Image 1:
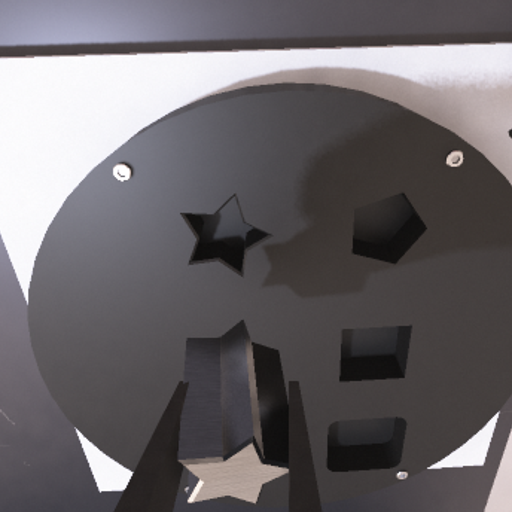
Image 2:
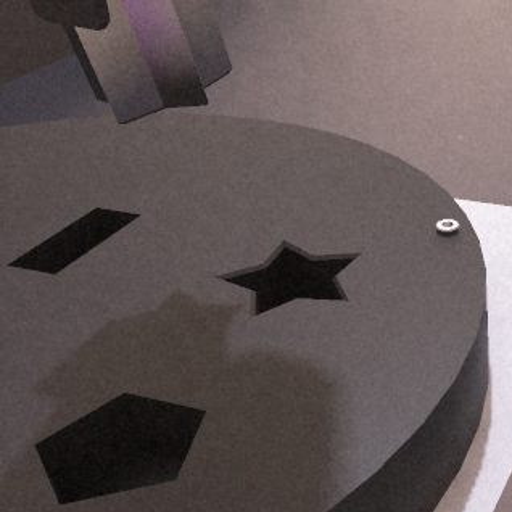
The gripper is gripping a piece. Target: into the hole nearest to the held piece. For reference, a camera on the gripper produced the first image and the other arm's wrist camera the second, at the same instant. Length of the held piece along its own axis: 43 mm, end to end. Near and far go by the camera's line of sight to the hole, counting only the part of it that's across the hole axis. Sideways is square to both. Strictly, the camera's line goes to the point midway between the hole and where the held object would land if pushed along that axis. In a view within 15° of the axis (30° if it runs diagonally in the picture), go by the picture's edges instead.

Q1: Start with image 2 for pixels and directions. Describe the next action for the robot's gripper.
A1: Swing the piece's rear end 7° right, pivoting on its leading end. Shift the piece 19.3 mm right and 10.6 mm to the near side. Then slide it straight in.

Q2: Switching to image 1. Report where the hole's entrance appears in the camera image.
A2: [224, 237]

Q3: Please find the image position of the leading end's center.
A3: [230, 353]

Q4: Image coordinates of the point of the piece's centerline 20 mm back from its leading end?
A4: [232, 402]

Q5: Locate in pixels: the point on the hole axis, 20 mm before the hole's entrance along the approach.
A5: [220, 261]

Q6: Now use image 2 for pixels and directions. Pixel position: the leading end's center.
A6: [166, 95]

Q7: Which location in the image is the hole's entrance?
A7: [292, 276]

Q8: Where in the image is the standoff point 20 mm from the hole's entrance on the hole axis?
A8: [278, 206]

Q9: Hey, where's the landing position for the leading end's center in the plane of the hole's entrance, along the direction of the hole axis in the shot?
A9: [213, 270]

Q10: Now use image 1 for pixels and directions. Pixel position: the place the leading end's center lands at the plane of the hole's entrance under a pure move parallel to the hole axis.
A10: [236, 282]

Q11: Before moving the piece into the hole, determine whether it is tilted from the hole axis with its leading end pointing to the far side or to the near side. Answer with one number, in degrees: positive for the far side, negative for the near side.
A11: -4
